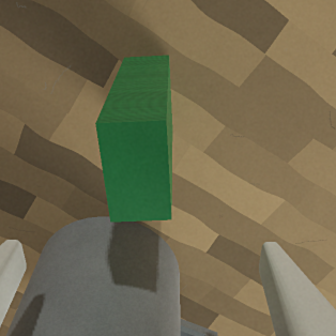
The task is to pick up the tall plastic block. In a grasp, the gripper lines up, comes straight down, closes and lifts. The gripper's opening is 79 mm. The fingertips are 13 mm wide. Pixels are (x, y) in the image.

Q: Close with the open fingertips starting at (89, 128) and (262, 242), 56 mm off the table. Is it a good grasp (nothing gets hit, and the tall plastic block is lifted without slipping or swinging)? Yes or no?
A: No
